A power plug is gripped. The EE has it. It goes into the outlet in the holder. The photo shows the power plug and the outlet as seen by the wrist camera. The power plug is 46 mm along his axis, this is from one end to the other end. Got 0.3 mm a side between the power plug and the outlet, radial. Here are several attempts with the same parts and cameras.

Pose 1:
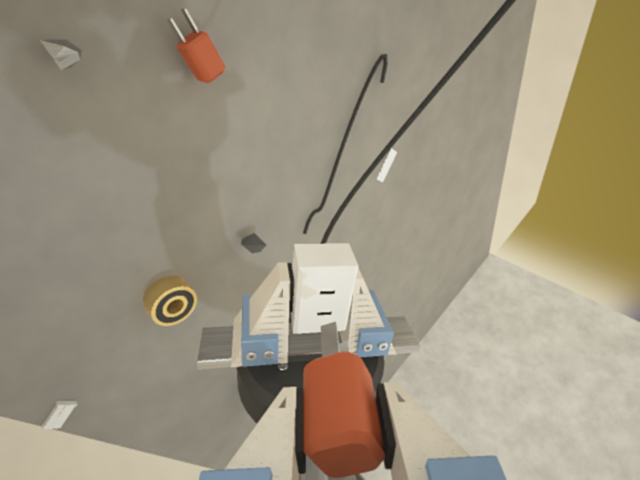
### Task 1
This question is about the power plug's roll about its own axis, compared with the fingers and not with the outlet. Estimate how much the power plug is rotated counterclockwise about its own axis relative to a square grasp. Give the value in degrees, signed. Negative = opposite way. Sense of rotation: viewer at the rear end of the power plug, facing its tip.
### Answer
+21
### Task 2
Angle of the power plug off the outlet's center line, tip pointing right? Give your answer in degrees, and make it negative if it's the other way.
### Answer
+8
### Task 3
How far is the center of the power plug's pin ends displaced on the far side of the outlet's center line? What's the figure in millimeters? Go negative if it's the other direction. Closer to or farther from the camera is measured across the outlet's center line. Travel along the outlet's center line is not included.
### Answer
-2
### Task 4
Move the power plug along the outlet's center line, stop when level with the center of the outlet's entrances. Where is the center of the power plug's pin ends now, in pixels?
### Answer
(326, 300)

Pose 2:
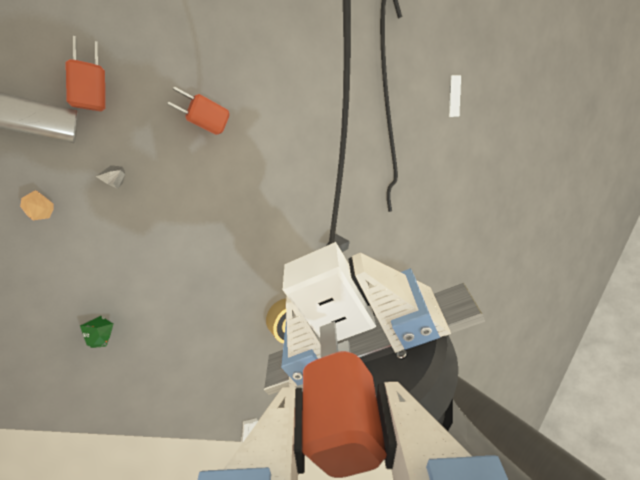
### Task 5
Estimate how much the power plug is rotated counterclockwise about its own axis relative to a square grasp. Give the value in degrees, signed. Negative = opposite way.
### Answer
+25
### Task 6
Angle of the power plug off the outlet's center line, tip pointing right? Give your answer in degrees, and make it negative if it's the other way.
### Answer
0
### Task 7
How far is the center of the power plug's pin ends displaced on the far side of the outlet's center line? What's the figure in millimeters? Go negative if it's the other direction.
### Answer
0
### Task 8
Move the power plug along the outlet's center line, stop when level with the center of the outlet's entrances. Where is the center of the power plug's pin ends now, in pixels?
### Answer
(332, 311)

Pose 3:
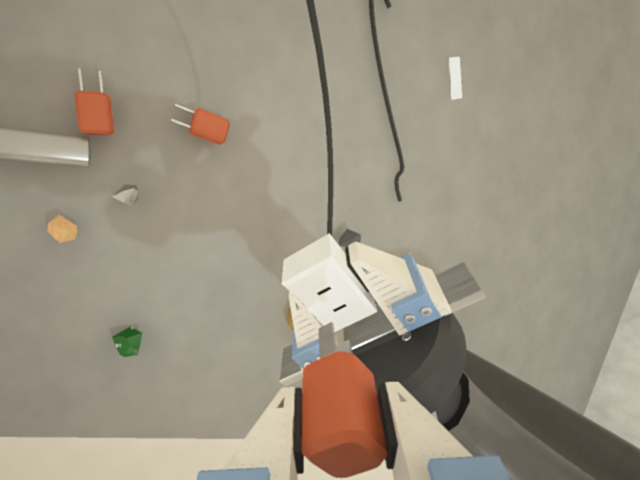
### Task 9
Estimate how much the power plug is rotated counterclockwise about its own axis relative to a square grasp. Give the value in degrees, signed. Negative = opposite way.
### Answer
+32
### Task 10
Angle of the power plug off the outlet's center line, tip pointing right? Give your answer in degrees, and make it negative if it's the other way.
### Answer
0
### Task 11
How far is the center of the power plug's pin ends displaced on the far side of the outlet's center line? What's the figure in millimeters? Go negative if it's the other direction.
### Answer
0
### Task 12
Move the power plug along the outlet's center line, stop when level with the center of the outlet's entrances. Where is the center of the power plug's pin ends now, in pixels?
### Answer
(331, 299)

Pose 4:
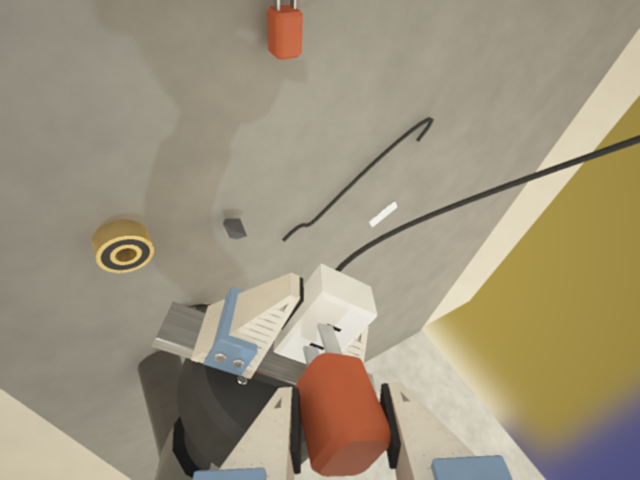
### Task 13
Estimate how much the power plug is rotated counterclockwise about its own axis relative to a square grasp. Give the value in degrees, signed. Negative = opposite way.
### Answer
-30
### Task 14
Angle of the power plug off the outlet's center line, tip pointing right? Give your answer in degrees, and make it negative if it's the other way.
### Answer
-12
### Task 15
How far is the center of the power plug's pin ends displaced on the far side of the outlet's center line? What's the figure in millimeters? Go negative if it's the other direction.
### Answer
-3
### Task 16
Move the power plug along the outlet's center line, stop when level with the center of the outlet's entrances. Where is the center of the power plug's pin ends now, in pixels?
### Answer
(316, 332)

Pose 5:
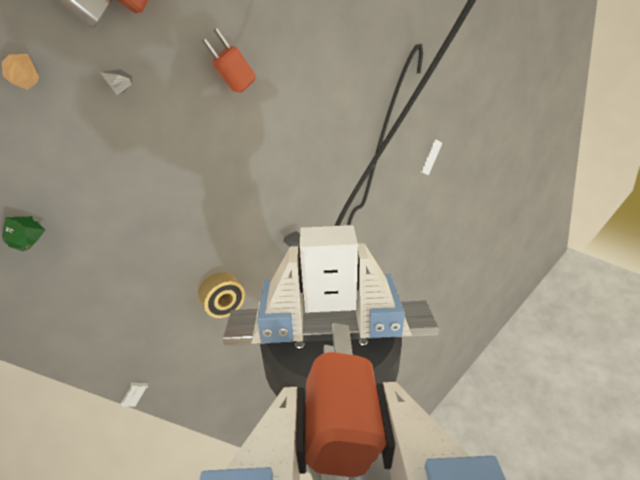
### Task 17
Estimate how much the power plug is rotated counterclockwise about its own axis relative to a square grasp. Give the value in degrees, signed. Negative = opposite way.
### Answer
-17
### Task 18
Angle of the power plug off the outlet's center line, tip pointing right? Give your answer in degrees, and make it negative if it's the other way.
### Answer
+1
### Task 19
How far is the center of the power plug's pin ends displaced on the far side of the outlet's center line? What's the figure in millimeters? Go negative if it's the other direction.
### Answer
+3
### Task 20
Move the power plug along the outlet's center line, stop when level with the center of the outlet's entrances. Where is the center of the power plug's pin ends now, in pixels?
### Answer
(331, 286)

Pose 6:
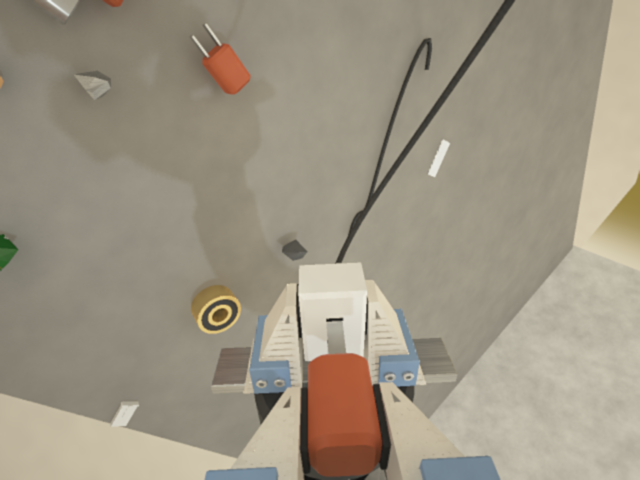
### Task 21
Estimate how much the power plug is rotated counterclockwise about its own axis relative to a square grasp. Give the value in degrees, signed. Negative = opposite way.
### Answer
0
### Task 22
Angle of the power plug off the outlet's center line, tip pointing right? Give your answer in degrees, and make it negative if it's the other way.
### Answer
0
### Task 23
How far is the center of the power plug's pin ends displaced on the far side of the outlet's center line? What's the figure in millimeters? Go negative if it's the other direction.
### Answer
0
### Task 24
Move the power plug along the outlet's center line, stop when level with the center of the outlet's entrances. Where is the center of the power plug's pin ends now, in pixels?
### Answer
(334, 330)

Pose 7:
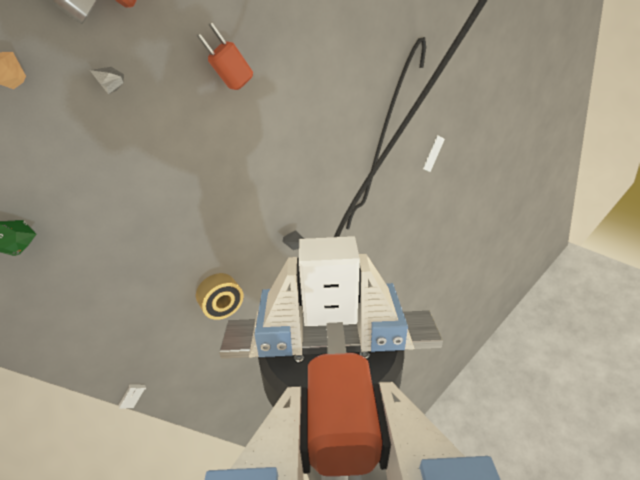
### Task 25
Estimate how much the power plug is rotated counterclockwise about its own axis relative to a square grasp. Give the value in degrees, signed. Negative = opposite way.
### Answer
0
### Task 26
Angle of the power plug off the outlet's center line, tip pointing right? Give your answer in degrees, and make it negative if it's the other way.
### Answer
0
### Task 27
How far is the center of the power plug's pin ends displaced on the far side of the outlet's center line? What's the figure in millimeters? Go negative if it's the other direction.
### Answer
0
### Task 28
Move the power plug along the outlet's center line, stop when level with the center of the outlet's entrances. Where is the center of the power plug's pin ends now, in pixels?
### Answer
(331, 296)

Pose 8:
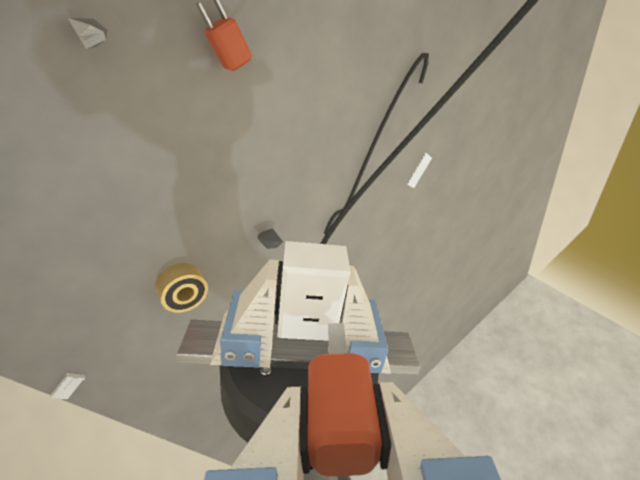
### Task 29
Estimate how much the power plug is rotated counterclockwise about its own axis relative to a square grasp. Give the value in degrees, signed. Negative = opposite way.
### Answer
0
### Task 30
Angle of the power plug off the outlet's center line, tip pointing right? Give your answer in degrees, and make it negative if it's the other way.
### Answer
+1
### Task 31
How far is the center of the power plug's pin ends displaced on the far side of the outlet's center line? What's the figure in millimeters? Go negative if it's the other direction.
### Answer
+7
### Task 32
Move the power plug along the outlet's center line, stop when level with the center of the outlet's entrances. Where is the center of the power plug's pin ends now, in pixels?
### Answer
(334, 319)
